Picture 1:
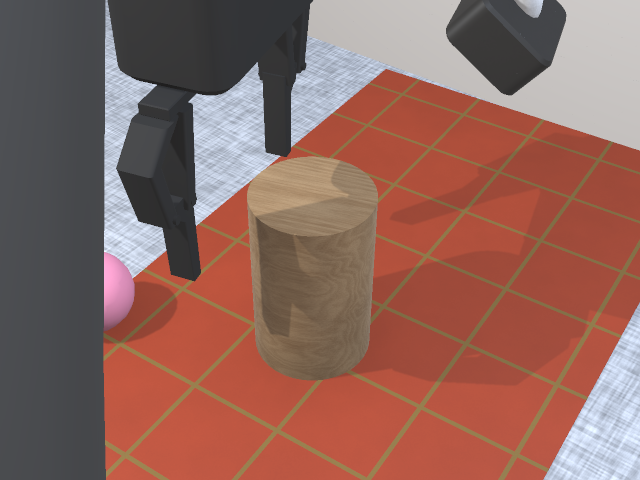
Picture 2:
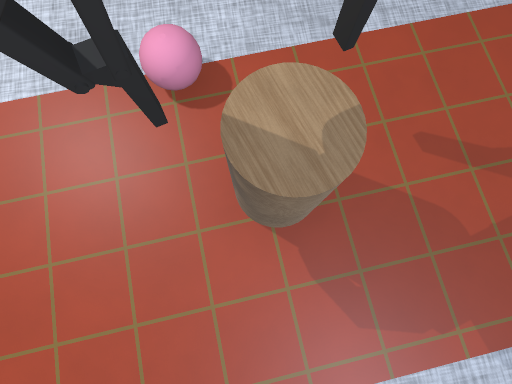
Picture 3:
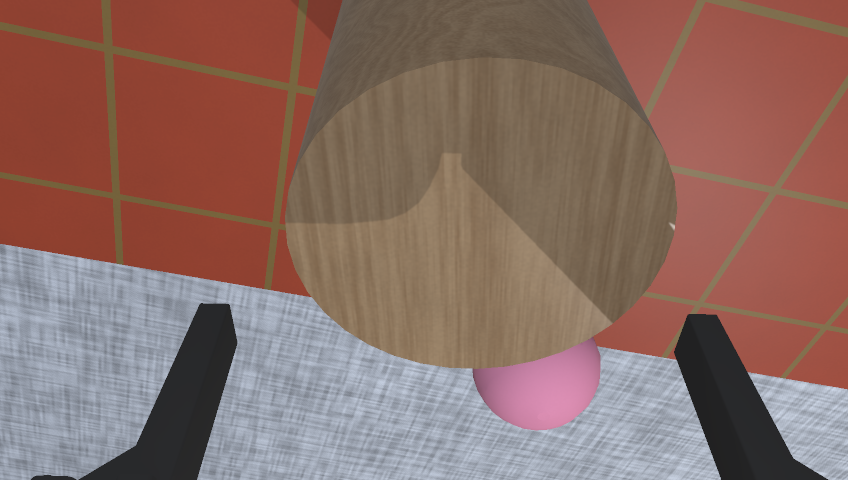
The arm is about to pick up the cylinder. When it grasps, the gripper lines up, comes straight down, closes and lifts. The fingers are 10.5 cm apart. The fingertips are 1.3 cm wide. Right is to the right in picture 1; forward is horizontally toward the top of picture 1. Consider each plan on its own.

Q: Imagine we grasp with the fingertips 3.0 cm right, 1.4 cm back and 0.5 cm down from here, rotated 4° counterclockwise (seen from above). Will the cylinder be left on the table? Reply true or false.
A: false

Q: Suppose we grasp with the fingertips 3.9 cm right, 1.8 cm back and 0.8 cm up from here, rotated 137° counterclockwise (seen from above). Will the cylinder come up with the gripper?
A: Yes

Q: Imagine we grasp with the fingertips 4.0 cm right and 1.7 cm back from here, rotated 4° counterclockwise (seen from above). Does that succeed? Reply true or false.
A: true

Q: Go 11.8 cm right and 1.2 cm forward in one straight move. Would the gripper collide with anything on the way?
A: Yes

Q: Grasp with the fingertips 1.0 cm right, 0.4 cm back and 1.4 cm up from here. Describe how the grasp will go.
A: It slips out as the fingers close.

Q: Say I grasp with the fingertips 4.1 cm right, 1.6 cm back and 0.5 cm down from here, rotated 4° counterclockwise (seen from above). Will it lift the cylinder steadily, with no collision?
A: Yes

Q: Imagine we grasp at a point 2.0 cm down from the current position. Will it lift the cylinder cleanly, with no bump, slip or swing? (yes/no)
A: no

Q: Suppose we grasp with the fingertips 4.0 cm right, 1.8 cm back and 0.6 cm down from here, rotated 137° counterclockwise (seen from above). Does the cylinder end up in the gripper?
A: Yes

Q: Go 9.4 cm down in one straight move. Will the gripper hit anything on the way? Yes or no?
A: Yes

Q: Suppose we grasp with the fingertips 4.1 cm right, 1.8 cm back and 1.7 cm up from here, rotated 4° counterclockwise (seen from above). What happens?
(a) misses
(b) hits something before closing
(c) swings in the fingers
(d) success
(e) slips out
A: d
